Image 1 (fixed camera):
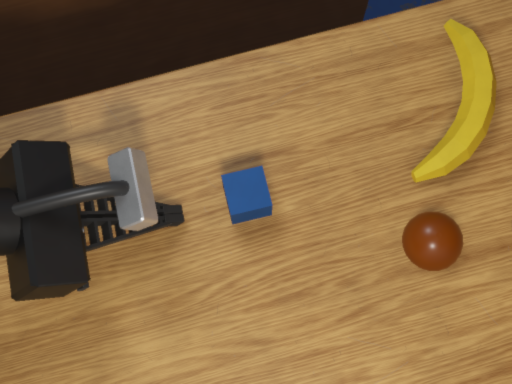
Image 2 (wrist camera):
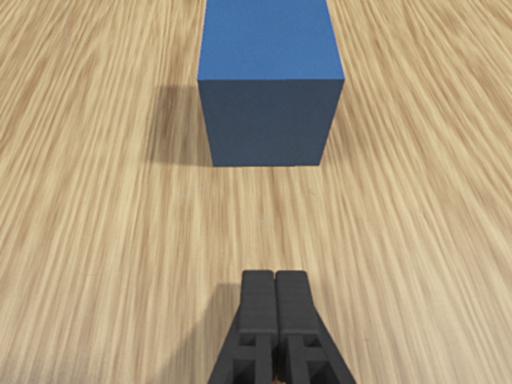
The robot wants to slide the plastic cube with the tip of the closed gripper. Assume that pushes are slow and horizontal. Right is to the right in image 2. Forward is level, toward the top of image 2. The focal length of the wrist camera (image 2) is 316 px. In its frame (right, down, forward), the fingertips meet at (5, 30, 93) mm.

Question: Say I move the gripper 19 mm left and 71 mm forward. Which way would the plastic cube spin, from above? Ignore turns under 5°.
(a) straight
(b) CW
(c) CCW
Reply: b

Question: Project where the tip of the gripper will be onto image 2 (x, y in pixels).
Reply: (222, 116)

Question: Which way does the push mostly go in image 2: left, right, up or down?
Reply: up

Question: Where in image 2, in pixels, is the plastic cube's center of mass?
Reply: (266, 88)

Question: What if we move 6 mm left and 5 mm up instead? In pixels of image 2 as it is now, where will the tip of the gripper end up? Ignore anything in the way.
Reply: (253, 287)

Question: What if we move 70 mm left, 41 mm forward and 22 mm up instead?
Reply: (41, 134)
